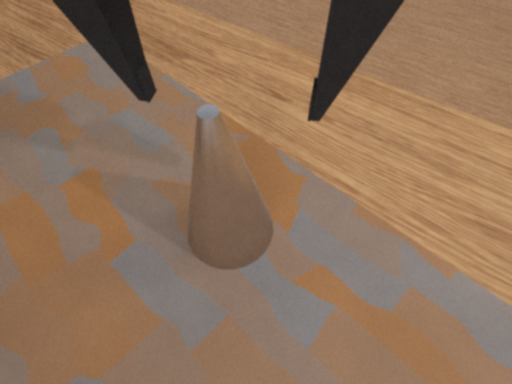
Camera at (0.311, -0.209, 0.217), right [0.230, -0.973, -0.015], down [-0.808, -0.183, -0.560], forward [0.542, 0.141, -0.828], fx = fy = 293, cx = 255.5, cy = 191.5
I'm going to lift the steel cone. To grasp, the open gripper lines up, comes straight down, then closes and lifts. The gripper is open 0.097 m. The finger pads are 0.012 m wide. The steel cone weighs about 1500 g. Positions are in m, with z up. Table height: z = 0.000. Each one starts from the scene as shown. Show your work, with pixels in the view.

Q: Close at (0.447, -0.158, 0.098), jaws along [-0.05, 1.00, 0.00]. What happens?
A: Open fingertips: (153, 97) and (308, 114)
Their height above the table: 0.098 m
Way in: clear.
Between the pads: nothing. They close 0.016 m to the side of it.
Answer: The fingers miss it, and close on air.

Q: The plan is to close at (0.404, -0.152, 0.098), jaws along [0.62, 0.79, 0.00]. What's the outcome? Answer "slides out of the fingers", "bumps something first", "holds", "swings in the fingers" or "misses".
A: Open fingertips: (152, 109) and (249, 218)
Their height above the table: 0.098 m
Way in: clear.
The fingers overlap it by 0.017 m from their tips.
They meet a corner or a slope.
That's too steep for friction to hold.
Answer: slides out of the fingers
